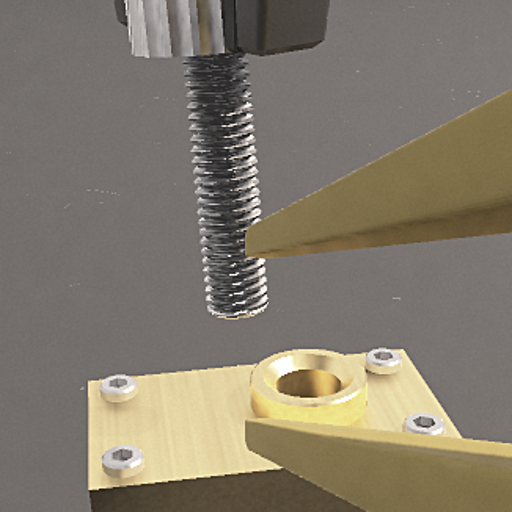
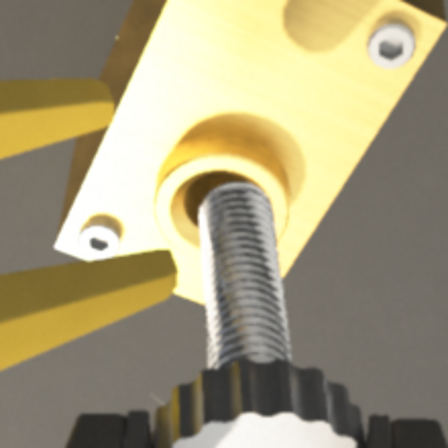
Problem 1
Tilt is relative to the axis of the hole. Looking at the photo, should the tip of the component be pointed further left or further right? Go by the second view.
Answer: It should be pointed further right.
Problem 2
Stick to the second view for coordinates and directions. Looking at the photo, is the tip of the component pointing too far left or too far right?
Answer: It's pointing too far left.
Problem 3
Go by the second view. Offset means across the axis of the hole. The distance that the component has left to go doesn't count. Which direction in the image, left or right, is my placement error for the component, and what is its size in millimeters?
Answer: Right, 2 mm
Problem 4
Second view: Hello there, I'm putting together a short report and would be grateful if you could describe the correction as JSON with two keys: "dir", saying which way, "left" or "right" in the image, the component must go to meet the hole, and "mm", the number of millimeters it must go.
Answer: {"dir": "left", "mm": 2}
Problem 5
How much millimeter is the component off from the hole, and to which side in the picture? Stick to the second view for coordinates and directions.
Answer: 2 mm to the right
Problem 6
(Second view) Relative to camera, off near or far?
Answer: Near
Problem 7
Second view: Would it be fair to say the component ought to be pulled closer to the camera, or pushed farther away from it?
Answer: pushed
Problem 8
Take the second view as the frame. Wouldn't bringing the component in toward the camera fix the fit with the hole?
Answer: No
